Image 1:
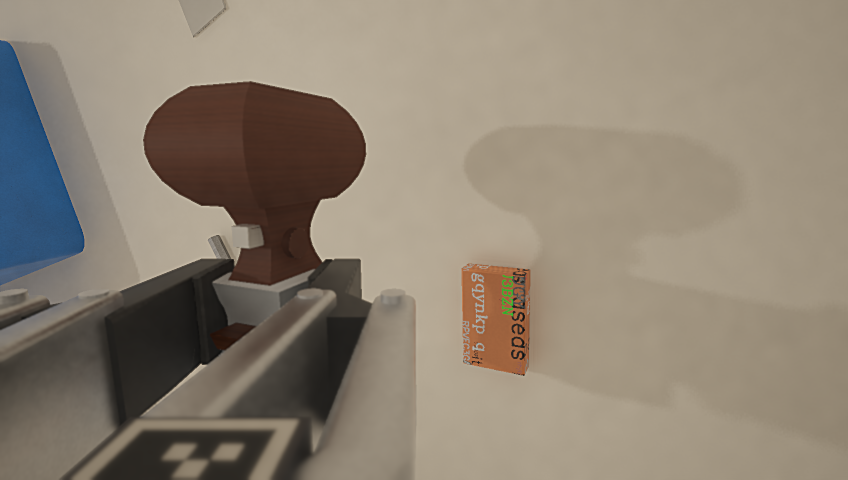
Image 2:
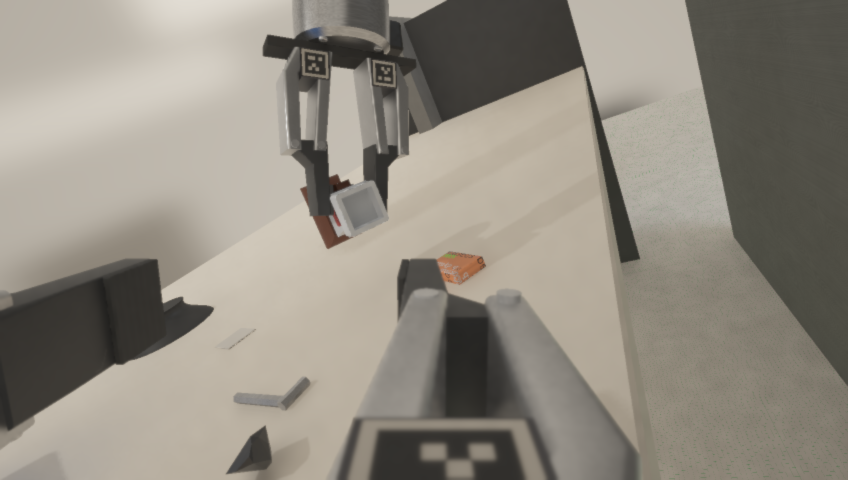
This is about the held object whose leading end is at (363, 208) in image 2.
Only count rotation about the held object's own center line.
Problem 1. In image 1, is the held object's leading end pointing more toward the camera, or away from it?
away
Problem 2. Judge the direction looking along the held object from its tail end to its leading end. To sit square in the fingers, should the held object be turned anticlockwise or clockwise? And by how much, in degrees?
22 deg anticlockwise
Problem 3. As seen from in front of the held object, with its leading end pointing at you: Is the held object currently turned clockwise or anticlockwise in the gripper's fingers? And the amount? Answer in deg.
22 deg anticlockwise
